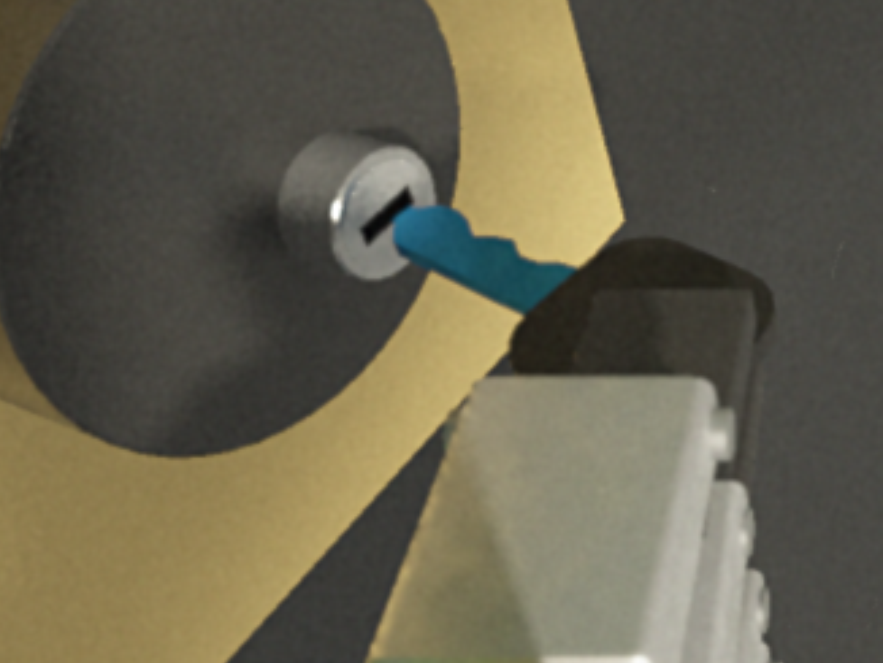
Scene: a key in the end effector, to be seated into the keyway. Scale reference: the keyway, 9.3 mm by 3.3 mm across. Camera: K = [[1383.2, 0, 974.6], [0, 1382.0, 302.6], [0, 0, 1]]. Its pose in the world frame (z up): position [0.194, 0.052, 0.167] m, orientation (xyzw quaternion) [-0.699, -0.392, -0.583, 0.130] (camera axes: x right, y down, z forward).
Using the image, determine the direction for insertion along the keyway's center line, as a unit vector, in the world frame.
[0.00, 0.00, -1.00]
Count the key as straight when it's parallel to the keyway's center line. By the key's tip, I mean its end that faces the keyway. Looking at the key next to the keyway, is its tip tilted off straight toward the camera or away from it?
Its tip is tilted off away from the camera.
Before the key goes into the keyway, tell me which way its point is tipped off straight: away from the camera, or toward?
Away
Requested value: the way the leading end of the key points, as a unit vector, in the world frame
[0.02, 0.14, -0.99]
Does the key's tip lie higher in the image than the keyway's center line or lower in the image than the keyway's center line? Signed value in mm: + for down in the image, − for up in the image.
-0.1
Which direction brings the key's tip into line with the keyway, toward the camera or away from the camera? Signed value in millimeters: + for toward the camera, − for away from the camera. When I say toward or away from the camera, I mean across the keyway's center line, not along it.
-0.1
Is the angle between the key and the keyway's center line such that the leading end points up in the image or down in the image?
Up
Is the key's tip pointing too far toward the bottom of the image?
No
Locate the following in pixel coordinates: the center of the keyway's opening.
(387, 215)
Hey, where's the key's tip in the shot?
(405, 220)
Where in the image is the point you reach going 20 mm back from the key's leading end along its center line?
(519, 275)
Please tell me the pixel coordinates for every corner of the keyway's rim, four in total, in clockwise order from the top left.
(358, 228), (407, 183), (415, 202), (366, 247)
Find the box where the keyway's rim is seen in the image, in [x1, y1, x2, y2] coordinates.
[358, 183, 415, 247]
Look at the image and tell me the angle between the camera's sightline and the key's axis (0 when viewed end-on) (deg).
46
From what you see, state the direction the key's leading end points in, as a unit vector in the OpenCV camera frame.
[-0.85, -0.35, 0.38]
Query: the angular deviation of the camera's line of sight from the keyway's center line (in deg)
50
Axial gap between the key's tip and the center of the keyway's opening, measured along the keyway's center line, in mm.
2.9 mm
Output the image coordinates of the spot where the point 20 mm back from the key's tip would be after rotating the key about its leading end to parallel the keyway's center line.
(535, 262)
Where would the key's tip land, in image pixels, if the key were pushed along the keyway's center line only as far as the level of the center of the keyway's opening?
(386, 214)
